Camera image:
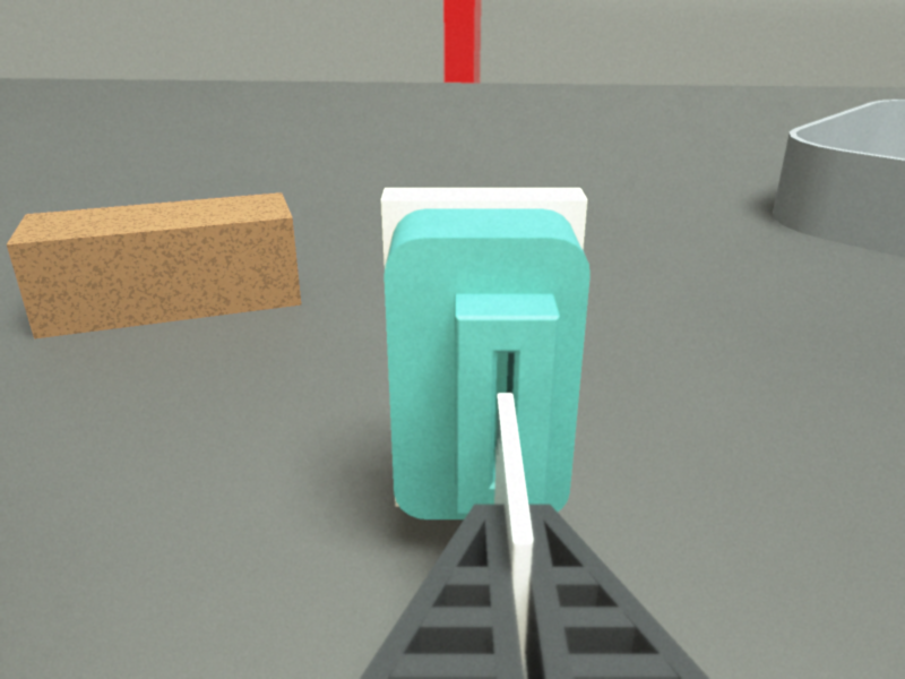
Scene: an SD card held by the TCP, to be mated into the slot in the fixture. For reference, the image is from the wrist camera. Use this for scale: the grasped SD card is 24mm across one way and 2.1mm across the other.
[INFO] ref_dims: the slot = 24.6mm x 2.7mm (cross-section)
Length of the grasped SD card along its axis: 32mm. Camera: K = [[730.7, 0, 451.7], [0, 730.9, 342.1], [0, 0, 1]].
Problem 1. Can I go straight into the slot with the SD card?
No. Move the SD card 1 mm right and 5 mm closer to the camera. Then push it straight in.

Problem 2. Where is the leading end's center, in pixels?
(502, 458)

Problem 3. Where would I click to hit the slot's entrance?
(503, 423)

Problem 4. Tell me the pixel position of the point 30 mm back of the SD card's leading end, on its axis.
(517, 605)

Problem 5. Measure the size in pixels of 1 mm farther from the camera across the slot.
5.3

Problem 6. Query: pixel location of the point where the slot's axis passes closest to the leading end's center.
(504, 430)

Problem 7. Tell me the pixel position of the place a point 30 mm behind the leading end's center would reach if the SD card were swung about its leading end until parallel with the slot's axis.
(517, 605)

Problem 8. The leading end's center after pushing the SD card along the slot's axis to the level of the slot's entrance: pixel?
(501, 450)

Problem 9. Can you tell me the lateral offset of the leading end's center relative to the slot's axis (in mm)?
5 mm
